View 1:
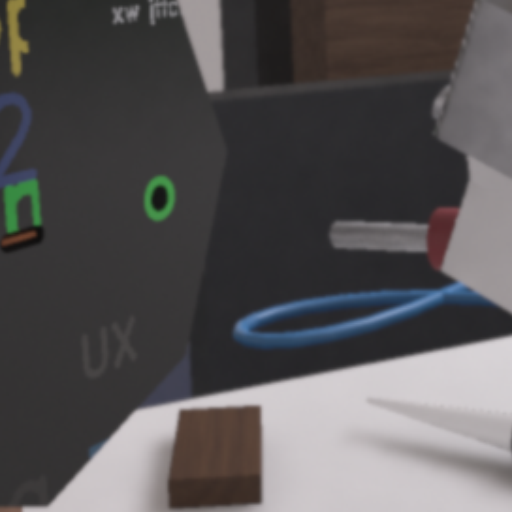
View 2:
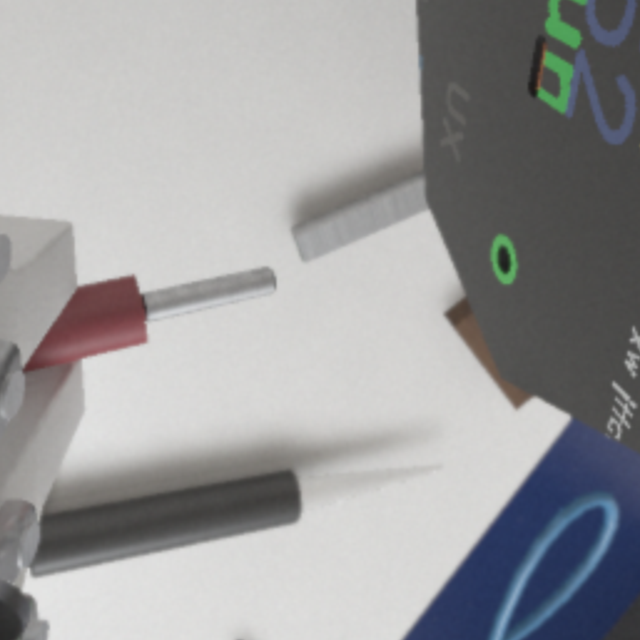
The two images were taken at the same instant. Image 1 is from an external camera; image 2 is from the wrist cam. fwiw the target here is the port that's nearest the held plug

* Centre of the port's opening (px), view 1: (159, 198)
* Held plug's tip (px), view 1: (334, 234)
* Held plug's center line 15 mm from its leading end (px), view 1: (421, 238)
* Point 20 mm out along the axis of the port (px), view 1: (255, 210)
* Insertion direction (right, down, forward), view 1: [-0.85, -0.08, 0.52]
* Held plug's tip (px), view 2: (273, 279)
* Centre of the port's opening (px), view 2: (504, 259)
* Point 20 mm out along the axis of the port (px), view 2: (381, 275)
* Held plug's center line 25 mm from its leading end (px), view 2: (83, 321)
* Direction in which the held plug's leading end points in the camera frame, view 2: [0.90, -0.16, 0.40]
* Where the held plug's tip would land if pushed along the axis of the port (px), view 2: (497, 252)
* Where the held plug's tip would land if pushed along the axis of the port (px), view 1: (160, 211)
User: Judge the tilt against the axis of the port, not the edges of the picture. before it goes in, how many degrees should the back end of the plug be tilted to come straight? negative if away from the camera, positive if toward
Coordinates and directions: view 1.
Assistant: +3°
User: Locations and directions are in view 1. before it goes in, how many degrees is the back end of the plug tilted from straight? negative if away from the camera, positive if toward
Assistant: -3°
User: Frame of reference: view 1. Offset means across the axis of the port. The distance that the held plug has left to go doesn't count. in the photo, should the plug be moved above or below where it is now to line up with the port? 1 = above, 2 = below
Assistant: 1
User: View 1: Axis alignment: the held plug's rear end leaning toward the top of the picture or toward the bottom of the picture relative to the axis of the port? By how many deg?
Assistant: Up, 4°
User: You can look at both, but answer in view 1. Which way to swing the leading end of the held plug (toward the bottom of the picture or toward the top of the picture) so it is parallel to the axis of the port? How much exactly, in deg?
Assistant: Up, 4°
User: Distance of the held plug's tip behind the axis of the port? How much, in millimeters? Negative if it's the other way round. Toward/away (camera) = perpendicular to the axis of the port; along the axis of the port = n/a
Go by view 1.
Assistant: 0.7
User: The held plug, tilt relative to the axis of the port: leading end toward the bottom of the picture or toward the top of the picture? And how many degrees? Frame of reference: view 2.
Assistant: Up, 5°
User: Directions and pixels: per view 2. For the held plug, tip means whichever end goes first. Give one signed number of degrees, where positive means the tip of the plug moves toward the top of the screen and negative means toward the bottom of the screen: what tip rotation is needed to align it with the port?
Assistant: -5
